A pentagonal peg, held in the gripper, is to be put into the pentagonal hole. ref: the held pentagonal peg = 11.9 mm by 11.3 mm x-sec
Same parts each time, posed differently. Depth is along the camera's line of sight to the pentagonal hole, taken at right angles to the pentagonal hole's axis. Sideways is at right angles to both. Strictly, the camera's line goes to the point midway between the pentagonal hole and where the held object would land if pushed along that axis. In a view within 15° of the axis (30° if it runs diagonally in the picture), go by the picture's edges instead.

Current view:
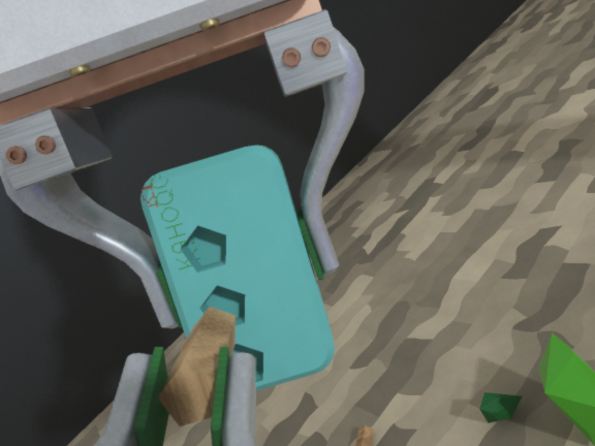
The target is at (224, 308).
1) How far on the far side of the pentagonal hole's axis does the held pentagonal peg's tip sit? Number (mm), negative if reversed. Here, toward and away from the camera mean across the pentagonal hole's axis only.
3
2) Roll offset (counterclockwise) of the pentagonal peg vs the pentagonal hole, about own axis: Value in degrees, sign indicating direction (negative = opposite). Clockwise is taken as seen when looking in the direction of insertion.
0
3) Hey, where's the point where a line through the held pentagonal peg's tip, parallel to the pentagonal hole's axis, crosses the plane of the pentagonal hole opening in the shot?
(220, 317)

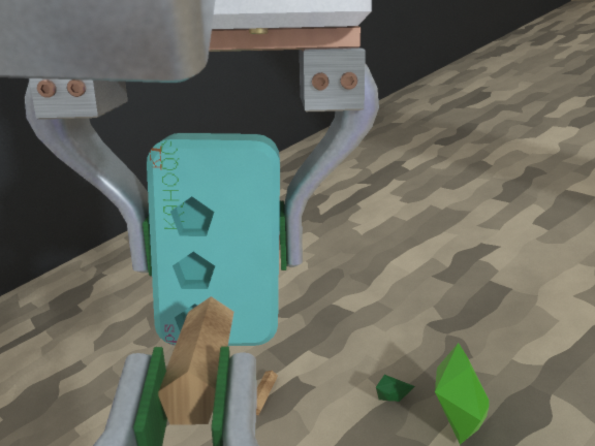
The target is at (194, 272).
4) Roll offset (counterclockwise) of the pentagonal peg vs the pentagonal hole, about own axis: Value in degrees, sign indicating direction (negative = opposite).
0
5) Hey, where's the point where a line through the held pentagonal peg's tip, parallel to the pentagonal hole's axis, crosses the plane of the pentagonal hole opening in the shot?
(222, 277)

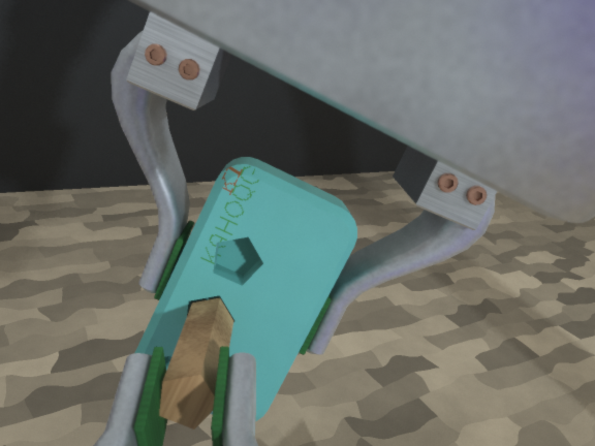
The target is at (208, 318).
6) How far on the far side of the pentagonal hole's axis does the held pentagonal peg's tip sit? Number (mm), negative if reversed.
0
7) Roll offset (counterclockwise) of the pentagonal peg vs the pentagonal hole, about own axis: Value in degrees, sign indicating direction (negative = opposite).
0
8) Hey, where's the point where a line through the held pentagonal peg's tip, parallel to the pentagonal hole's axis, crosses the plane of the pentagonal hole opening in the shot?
(210, 317)

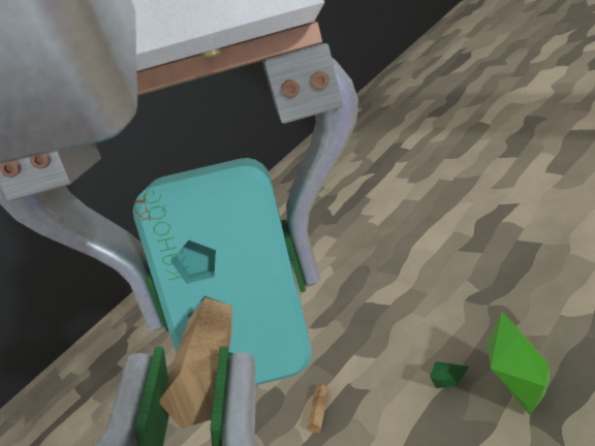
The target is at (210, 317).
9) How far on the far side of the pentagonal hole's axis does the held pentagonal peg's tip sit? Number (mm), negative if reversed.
-7
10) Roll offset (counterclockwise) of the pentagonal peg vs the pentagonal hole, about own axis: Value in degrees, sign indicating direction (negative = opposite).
4
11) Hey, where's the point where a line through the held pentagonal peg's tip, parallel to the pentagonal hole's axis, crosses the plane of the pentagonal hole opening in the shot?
(217, 294)

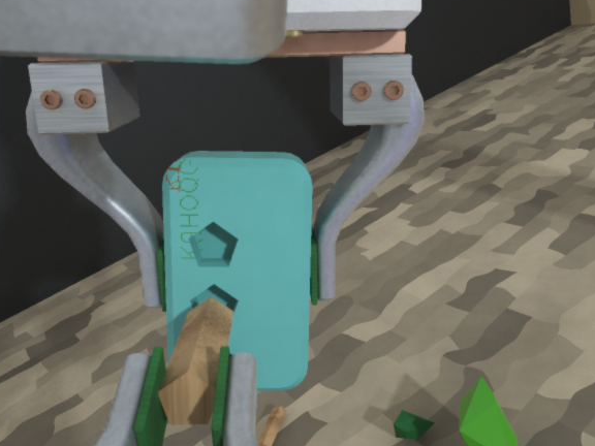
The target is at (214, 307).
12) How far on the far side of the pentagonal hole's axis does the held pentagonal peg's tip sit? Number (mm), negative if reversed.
0
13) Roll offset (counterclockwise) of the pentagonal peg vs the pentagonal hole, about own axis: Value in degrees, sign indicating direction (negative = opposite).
0
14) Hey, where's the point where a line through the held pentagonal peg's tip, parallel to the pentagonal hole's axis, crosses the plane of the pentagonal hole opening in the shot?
(214, 307)

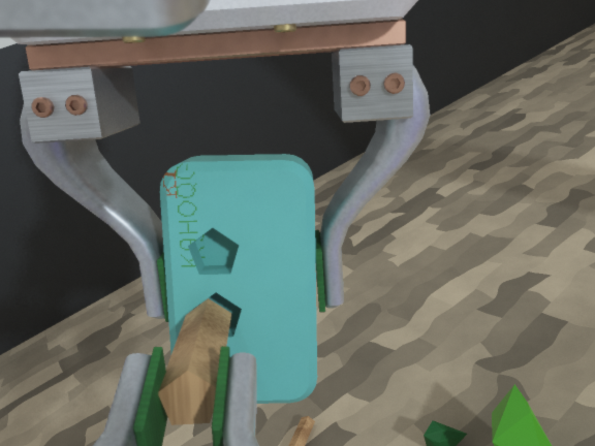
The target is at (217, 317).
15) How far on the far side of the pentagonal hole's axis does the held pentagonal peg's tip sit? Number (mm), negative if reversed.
1
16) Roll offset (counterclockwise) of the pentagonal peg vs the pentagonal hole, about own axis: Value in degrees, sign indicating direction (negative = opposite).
0
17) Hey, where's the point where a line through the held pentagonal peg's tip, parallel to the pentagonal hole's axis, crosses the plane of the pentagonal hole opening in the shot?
(210, 318)
